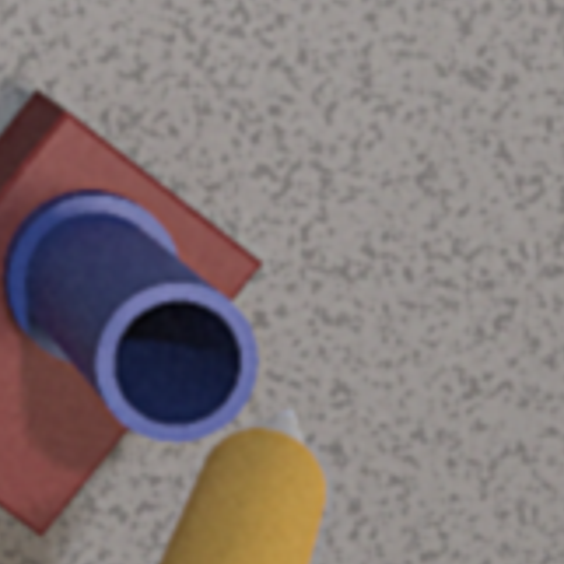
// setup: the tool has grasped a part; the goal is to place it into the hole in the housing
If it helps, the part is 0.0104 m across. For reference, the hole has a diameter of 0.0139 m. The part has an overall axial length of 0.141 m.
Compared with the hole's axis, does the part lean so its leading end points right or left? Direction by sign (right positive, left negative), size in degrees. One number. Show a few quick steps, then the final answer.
Leading end at (288,414)
30 mm back along its center line: (256,505)
If it were straight, that would be at (392,509)
The difference has a component of 129.0 px left
At about 12.16 px/mm, that's 129.0 / 12.16 = 10.6 mm
Its tail end leans asin(10.6 / 30) = 21° that way, so its leading end points right
Answer: +21
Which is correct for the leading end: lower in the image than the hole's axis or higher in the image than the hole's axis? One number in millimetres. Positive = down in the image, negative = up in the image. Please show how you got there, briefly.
Leading end at (288,414), hole at (177,363)
Gap along the axis ≈ 34.8 mm
Pushed straight in, it lands at (196,330)
Its miss has a component of 32.7 px up in the image
Scale that way ≈ 9.17 px/mm
Offset = 32.7 / 9.17 = 3.6 mm
Answer: -3.6
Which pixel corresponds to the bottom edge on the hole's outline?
(176,426)
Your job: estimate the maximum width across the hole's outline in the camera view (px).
129 px
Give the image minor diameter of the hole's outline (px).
125 px
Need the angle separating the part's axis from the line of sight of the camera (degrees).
15°
